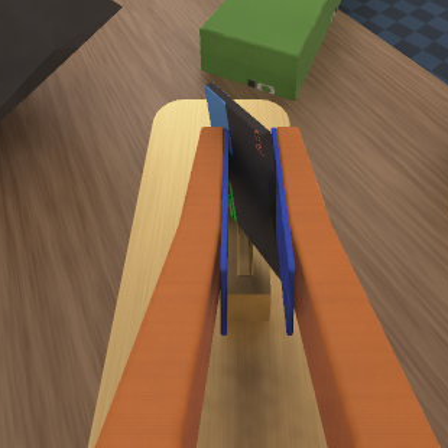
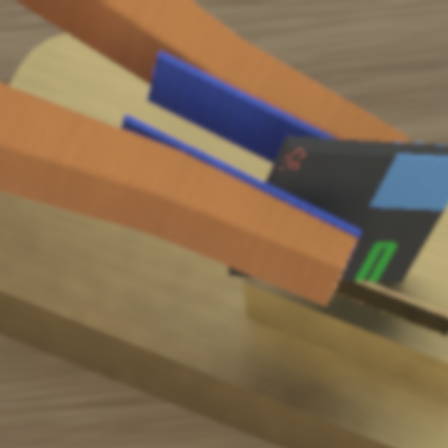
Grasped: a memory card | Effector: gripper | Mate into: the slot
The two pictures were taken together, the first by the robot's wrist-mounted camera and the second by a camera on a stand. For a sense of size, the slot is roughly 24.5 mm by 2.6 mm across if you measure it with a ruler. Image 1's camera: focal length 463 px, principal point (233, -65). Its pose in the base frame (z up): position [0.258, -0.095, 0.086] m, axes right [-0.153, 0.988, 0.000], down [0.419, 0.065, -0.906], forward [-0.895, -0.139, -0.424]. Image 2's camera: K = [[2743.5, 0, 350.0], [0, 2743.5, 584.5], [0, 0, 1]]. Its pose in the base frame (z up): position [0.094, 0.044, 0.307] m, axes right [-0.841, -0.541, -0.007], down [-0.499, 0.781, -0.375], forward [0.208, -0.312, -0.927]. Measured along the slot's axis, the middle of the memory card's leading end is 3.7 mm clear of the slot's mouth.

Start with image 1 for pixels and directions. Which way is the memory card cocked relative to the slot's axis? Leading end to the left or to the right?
right
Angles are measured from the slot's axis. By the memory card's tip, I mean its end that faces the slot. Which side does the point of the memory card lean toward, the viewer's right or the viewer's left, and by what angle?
The viewer's right, 8°
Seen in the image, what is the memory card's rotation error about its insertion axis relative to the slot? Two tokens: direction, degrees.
anticlockwise 30
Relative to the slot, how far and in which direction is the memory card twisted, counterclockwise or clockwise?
It's twisted 30° counterclockwise.
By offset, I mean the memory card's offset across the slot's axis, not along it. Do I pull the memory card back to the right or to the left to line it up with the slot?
left
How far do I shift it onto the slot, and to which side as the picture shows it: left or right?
2.1 mm to the left
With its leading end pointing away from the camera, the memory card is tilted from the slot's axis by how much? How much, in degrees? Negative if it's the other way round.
-14
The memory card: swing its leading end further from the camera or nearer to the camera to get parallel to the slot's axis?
further
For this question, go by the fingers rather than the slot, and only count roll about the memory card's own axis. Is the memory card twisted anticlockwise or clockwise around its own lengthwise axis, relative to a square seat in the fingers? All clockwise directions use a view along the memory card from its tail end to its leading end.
anticlockwise
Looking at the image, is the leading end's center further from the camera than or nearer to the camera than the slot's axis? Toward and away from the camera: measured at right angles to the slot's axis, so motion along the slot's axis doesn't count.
nearer
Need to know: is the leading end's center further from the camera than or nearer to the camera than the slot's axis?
nearer
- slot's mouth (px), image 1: (244, 217)
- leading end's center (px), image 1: (253, 237)
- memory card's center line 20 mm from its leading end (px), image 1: (241, 156)
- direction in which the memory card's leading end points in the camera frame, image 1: [0.13, 0.97, 0.19]
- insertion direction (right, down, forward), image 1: [0.00, 0.91, 0.42]
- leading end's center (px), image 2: (315, 273)
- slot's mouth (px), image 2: (368, 294)
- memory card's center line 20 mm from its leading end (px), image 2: (355, 197)
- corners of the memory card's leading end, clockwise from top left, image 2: (227, 263), (400, 269), (401, 283), (228, 277)
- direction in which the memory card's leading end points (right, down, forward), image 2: [-0.27, 0.38, 0.88]
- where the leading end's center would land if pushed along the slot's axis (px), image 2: (315, 286)
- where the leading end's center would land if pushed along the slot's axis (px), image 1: (252, 247)
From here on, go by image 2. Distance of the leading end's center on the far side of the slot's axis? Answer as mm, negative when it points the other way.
1.3
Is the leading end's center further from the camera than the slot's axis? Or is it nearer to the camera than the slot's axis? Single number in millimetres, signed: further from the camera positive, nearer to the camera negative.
1.3
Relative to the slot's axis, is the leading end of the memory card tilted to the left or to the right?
left
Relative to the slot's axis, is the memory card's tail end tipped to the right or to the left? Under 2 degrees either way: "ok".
right
